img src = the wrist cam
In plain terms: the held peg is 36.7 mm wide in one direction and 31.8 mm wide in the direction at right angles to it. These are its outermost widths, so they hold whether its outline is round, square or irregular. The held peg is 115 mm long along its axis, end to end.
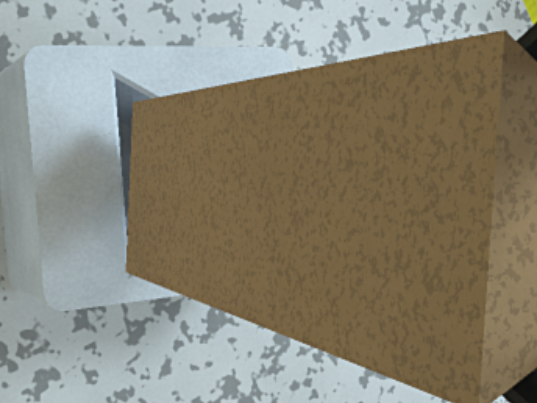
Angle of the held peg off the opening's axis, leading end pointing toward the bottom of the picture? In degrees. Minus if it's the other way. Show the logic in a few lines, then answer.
Leading end at x=175, y=189
50 mm back along its center line: x=278, y=199
If it were straight, that would be at x=280, y=187
The difference has a component of 11.5 px toward the bottom of the picture
At about 5.91 px/mm, that's 11.5 / 5.91 = 1.9 mm
Its rear end leans asin(1.9 / 50) = 2° that way, so its leading end points toward the top of the picture
Answer: -2
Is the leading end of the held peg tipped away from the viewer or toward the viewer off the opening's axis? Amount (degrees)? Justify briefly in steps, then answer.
If it were straight, the held peg would be seen about 21° from end-on
It's seen about 20° from end-on
Its rear end leans 21 - 20 = 1° toward the viewer, so its leading end points away from the viewer
Answer: 1° away
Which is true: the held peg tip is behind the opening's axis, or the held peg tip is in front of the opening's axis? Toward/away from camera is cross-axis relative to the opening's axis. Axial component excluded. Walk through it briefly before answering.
Leading end at x=175, y=189, opening at x=176, y=171
Gap along the axis ≈ 9.9 mm
Pushed straight in, it lands at x=160, y=190
Its miss has a component of 16.7 px toward the viewer
Scale that way ≈ 4.06 px/mm
Offset = 16.7 / 4.06 = 4.1 mm
Answer: in front
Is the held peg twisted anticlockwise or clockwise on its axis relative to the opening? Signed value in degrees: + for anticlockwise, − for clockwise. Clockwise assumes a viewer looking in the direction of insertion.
-6
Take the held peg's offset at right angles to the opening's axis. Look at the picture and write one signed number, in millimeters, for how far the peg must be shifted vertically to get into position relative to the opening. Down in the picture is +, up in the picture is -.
-4.1 mm
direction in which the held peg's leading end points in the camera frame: [-0.46, -0.08, 0.89]
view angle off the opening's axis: 21°
